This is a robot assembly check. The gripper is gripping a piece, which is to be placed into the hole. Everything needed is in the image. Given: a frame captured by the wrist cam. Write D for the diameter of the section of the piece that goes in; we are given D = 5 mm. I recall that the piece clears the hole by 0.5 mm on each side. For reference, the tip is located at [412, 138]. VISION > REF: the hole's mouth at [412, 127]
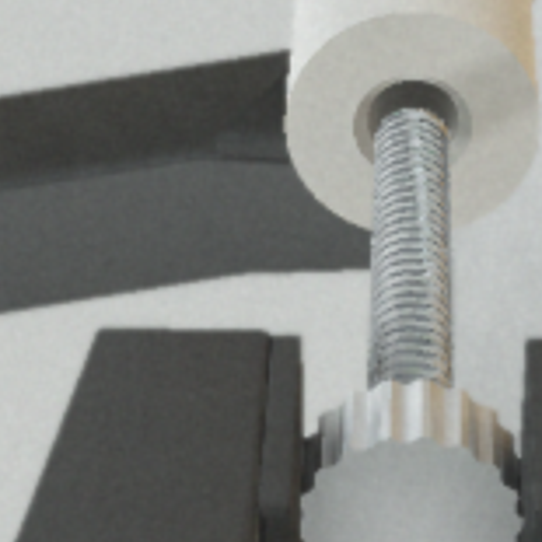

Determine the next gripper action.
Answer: It's lined up and straight, so guide it straight in.
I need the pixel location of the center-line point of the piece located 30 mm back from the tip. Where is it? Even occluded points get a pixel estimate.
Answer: [410, 415]
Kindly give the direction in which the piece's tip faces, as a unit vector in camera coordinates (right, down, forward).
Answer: [0.02, -0.62, 0.78]
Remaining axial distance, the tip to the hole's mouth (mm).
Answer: 1 mm
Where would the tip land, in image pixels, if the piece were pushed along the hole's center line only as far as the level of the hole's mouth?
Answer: [412, 133]
